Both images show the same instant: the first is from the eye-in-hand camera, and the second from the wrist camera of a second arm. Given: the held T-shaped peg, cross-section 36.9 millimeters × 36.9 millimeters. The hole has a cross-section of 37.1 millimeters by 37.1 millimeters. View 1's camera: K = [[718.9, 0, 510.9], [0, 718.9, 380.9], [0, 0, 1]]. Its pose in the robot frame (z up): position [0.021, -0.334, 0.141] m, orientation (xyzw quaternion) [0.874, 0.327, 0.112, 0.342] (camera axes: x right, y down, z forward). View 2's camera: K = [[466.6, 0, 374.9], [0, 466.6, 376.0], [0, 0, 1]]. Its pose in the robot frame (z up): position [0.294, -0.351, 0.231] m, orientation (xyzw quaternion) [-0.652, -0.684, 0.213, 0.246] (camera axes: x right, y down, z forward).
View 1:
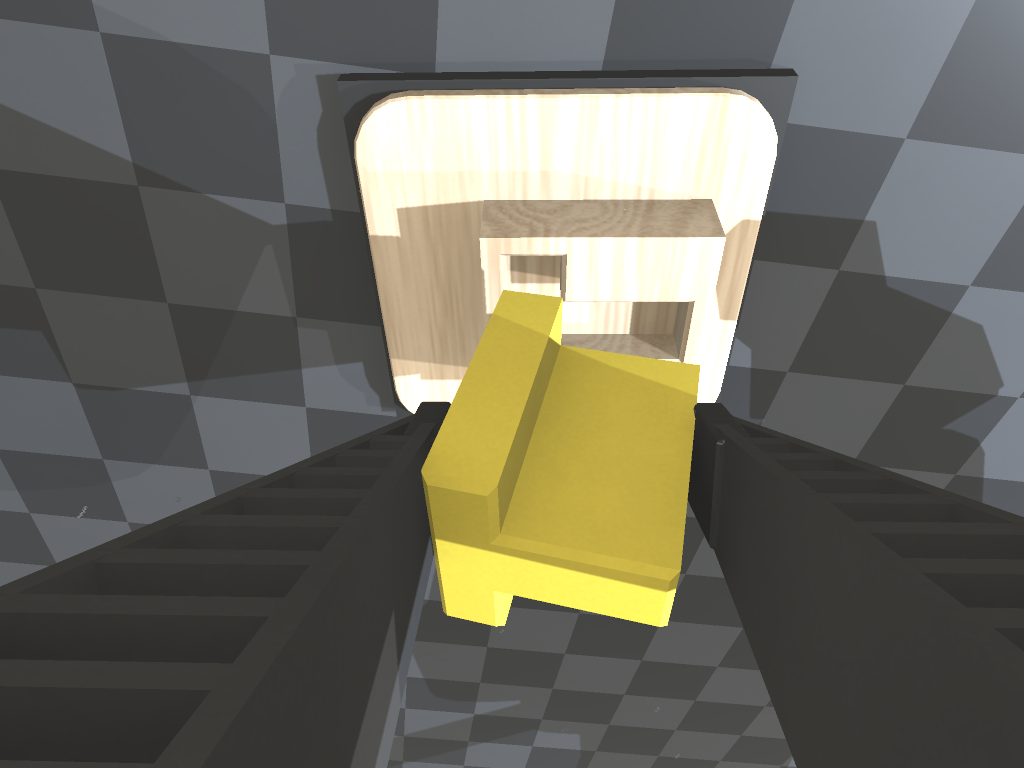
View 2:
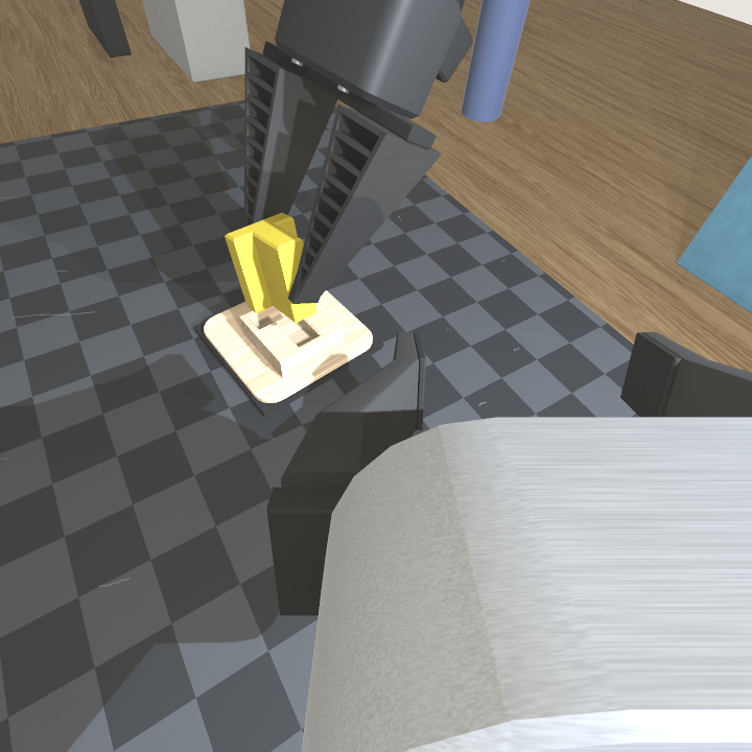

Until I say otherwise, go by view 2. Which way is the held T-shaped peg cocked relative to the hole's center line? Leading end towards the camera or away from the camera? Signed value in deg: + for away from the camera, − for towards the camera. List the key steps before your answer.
If it were straight, the held T-shaped peg would be seen about 47° from end-on
It's seen about 58° from end-on
Its back end leans 58 - 47 = 11° away from the camera, so its leading end points towards the camera
Final answer: -11

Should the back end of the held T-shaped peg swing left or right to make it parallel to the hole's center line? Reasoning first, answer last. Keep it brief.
Leading end at (289, 306)
30 mm back along its center line: (278, 261)
If it were straight, that would be at (285, 266)
The difference has a component of 6.1 px left
At about 1.86 px/mm, that's 6.1 / 1.86 = 3.3 mm
Its back end leans asin(3.3 / 30) = 6° that way, so its leading end points right
Final answer: Right

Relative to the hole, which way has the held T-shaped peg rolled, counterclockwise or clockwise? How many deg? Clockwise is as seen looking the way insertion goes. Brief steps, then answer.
Across its leading end, its midline runs from (264, 319) to (313, 294)
Matched to the hole, that would run from (264, 319) to (313, 294)
So it's rolled about 0°
Final answer: 0°
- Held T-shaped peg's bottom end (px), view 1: (598, 376)
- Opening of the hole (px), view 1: (595, 334)
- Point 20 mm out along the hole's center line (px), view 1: (601, 399)
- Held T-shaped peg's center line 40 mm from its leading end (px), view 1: (557, 542)
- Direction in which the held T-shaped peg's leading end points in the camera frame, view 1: [0.25, -0.65, 0.71]
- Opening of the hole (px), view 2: (291, 322)
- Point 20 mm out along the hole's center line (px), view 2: (288, 298)
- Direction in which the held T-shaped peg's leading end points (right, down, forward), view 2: [0.09, 0.74, 0.67]
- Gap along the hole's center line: 13.2 mm
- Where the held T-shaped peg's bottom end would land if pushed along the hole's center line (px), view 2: (291, 322)
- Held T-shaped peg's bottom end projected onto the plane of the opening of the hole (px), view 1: (594, 334)
